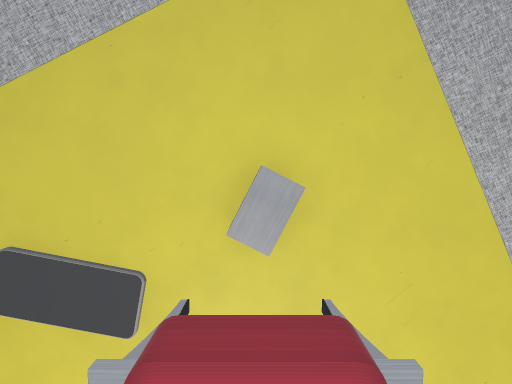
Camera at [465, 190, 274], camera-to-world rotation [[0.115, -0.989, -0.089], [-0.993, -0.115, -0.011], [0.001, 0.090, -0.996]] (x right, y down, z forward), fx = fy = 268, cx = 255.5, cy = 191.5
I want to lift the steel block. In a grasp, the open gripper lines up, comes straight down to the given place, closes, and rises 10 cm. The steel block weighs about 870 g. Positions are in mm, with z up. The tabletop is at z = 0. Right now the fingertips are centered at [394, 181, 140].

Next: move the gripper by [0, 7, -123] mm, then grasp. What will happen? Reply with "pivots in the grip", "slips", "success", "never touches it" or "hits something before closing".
slips
